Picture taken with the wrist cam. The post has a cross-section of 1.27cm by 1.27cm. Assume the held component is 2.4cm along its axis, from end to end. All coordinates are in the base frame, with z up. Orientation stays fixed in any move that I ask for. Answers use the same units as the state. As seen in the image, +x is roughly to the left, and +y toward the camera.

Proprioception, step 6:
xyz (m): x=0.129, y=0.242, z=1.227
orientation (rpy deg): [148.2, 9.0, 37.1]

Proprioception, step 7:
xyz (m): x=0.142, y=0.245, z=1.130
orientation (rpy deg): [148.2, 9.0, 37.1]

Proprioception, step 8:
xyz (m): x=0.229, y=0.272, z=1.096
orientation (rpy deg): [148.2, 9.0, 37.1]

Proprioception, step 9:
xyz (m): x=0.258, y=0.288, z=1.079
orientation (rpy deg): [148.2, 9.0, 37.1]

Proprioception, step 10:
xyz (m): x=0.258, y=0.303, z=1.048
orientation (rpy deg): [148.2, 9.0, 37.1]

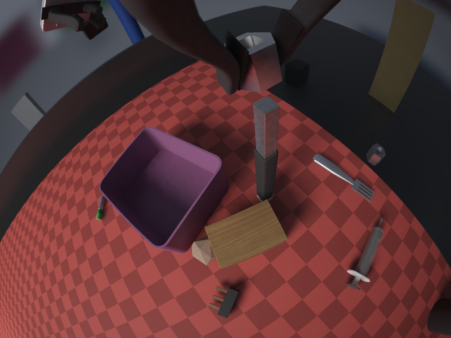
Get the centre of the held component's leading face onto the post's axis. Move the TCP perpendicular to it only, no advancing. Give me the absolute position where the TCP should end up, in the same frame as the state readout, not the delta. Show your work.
Now at x=0.258, y=0.303, z=1.048
Move by x=-0.004, y=0.002, z=0.000
x: 0.258 - 0.004 = 0.254
y: 0.303 + 0.002 = 0.305
z: 1.048 + 0.000 = 1.048
So: x=0.254, y=0.305, z=1.048
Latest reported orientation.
[148.2, 9.0, 37.1]
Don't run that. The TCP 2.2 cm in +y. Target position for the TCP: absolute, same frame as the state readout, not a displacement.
x=0.258, y=0.325, z=1.048
